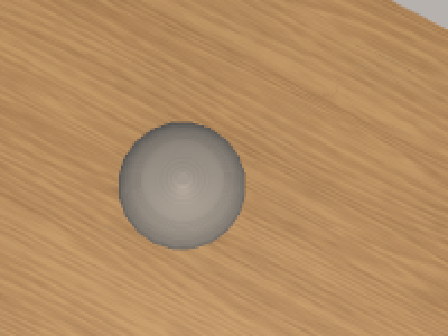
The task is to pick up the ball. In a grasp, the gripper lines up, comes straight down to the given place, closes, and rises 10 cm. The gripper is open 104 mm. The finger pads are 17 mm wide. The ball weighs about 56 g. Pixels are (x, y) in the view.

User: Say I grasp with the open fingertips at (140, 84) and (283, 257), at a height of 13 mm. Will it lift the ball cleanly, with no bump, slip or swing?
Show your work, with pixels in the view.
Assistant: Way in: clear.
The fingers overlap it by 42 mm from their tips.
Width at the pads: 53 mm
Once gripped, the pads press on it about 15° from head-on.
Weight: about 56 g
Center of mass: (181, 186), 17 mm horizontally from the middle of where it's gripped
The pads can hold that.
Answer: Yes.
